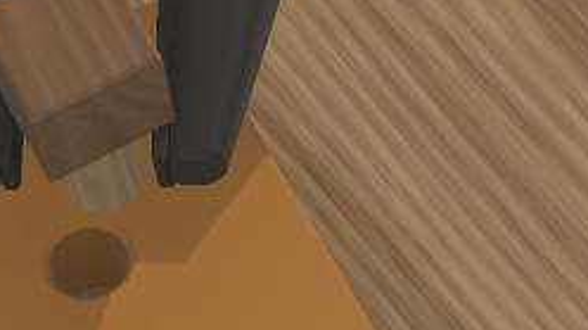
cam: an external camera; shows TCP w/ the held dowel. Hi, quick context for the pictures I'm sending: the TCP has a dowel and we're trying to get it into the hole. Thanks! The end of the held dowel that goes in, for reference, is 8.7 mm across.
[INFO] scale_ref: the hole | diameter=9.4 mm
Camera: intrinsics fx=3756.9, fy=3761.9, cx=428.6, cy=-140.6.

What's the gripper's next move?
Swing the dowel's tail end 2 degrees right and 6 degrees away from the camera, pivoting on its tip. Shift the dowel 0.35 cm left and 0.28 cm towards the camera. Then push it straight in.

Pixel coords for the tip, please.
[104, 177]

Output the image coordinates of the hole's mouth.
[88, 259]

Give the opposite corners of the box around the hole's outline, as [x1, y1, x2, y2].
[47, 224, 129, 295]

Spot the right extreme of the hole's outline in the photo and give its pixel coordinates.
[128, 251]

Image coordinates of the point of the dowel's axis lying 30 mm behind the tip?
[72, 57]

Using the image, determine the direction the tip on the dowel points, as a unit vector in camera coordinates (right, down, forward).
[0.04, 0.50, 0.87]

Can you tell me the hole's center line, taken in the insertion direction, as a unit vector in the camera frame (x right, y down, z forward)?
[0.02, 0.60, 0.80]

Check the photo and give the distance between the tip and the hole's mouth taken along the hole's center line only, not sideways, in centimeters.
1.22 cm

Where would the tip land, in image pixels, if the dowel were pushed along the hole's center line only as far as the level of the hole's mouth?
[114, 233]

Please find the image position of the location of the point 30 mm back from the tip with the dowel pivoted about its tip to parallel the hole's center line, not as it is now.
[79, 29]
